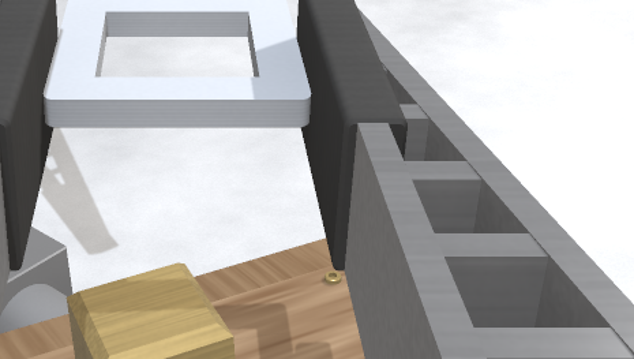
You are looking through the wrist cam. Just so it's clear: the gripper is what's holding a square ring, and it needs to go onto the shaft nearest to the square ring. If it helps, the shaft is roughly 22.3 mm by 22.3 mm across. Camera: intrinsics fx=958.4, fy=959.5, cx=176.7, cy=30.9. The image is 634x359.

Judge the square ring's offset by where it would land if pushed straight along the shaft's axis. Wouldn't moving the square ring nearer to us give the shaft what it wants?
Yes

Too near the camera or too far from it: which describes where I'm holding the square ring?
Too far from it.
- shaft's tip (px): (145, 306)

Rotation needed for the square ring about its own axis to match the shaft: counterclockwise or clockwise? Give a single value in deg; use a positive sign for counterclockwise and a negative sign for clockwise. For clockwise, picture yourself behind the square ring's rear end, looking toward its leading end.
21

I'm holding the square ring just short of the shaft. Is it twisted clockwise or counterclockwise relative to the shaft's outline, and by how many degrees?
Clockwise, 21 degrees.

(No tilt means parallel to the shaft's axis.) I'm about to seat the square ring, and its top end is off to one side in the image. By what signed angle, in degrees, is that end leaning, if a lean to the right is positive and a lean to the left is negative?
4°

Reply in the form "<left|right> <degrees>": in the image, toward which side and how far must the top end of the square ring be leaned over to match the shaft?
left 4
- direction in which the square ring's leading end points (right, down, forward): [0.00, 0.91, 0.42]
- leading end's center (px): (177, 68)

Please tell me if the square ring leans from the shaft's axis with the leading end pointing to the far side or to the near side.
far side

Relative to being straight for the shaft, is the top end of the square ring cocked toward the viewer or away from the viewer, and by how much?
Toward the viewer, 3°
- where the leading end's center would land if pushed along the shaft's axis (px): (196, 296)
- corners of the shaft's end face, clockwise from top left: (78, 291), (177, 262), (216, 322), (109, 356)

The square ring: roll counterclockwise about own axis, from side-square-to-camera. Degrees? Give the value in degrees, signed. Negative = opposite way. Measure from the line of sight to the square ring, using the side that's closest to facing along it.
0
